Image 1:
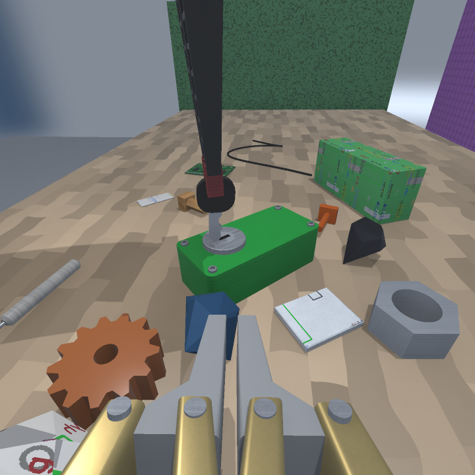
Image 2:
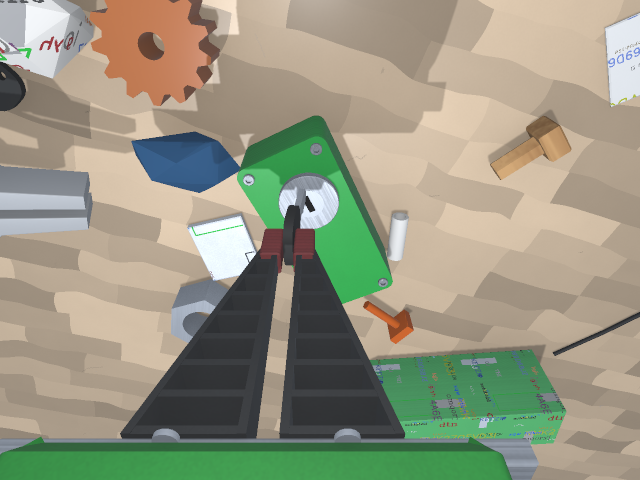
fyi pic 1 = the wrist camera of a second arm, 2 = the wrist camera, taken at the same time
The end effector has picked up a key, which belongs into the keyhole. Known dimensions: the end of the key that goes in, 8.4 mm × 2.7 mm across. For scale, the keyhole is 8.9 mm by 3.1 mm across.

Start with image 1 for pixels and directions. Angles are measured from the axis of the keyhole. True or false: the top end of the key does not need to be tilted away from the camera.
False
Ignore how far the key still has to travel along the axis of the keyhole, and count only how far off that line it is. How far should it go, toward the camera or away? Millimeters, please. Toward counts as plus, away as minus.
-3 mm
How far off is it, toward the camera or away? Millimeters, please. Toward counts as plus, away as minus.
+3 mm
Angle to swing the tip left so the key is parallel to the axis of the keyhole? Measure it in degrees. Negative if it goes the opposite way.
-3
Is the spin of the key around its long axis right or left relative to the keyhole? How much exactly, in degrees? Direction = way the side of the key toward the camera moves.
25° left
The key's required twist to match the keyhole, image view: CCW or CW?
CCW
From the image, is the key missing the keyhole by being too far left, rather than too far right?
Yes
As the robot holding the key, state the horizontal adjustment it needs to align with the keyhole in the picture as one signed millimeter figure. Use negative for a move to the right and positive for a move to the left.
-6 mm
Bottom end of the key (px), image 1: (215, 240)
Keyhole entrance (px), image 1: (224, 237)
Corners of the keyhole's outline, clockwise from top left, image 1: (217, 238), (228, 234), (230, 236), (219, 240)
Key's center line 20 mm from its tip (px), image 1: (215, 214)
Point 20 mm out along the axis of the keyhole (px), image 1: (222, 210)
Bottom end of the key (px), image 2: (303, 193)
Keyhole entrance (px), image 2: (308, 204)
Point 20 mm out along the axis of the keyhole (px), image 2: (308, 226)
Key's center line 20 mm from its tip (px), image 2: (297, 216)
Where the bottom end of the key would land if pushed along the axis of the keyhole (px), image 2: (303, 193)
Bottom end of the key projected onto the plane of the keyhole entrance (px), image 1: (215, 240)
